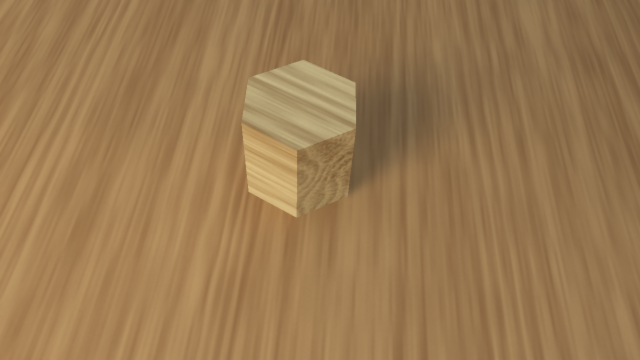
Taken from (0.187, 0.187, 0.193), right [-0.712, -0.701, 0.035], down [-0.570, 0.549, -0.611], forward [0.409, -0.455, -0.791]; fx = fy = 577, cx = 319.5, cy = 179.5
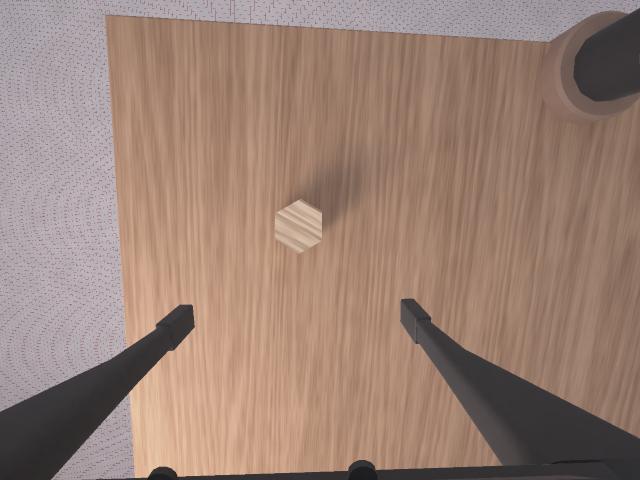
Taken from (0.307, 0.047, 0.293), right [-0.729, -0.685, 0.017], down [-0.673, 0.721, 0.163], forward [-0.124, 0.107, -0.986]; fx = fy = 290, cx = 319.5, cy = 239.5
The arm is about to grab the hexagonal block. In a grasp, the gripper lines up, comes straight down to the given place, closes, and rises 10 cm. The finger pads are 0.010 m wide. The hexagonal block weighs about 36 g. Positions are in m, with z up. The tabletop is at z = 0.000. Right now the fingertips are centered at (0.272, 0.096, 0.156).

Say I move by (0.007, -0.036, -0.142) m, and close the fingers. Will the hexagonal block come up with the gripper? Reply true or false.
true

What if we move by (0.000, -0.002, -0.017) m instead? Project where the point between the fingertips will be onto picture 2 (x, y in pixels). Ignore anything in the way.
(302, 298)

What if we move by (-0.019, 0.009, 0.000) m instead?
(313, 348)
